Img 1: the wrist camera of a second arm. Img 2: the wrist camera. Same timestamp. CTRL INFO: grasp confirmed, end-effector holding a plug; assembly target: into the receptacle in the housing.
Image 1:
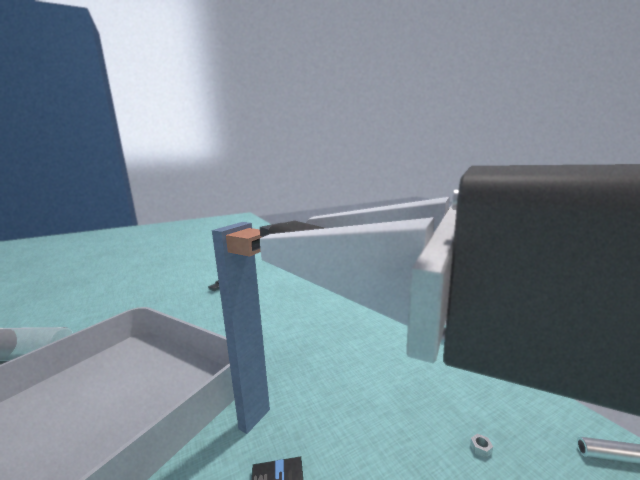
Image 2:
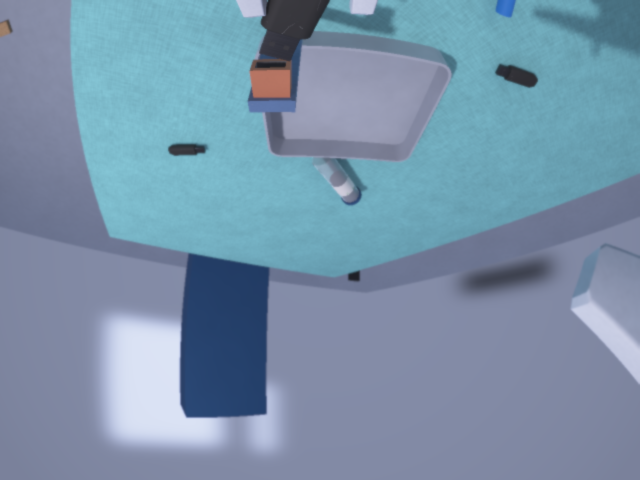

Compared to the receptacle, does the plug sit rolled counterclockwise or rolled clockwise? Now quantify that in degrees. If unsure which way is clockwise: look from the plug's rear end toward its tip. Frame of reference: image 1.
0 degrees

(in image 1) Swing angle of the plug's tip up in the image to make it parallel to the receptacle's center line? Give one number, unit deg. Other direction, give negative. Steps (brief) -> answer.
Tip at (270, 229)
10 mm back along its center line: (282, 232)
If it were straight, that would be at (287, 231)
The difference has a component of 2.3 px down in the image
At about 2.23 px/mm, that's 2.3 / 2.23 = 1.0 mm
Its rear end leans asin(1.0 / 10) = 6° that way, so its tip points up in the image
Answer: -6

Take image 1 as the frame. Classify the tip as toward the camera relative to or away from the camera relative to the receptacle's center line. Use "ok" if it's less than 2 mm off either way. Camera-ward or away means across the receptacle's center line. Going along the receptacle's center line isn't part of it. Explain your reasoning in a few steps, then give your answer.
Image 1: tip at (270, 229), receptacle at (260, 243)
Image 2: tip at (275, 54), receptacle at (270, 64)
Let g be the gap along the axis, d the offset away from image 1's camera, and s the offset downward in image 1
s ≈ -7.5 mm
In image 1 it looks 3.6 mm out along the axis: 0.75 g + 0.66 d + 0.02 s = 3.6
In image 2 it looks 1.8 mm across the axis (right is positive): -0.88 d + 0.48 s = 1.8
Solving: g = 10.4 mm, d = -6.1 mm
Answer: toward

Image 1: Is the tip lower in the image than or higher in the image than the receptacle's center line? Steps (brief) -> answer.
Tip at (270, 229), receptacle at (260, 243)
Gap along the axis ≈ 10.5 mm
Pushed straight in, it lands at (254, 227)
Its miss has a component of 15.1 px up in the image
Scale that way ≈ 2.02 px/mm
Offset = 15.1 / 2.02 = 7.5 mm
Answer: higher

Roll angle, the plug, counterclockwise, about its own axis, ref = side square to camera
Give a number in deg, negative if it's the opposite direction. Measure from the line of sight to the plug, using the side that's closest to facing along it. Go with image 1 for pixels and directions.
25

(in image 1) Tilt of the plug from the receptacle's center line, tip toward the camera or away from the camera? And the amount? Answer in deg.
19 degrees away

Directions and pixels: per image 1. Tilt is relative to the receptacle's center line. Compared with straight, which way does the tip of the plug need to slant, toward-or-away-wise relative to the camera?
Toward the camera
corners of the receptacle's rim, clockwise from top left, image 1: (251, 241), (268, 235), (269, 244), (252, 251)
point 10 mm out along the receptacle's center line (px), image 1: (276, 245)
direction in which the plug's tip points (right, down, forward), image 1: [-0.62, -0.18, 0.76]
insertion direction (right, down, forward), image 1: [-0.85, -0.11, 0.51]
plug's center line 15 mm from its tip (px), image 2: (288, 22)
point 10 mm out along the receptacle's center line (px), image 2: (269, 44)
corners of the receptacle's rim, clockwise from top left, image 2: (256, 61), (286, 61), (285, 67), (254, 68)
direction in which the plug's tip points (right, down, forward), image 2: [-0.40, 0.28, 0.87]
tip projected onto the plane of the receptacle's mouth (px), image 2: (276, 76)
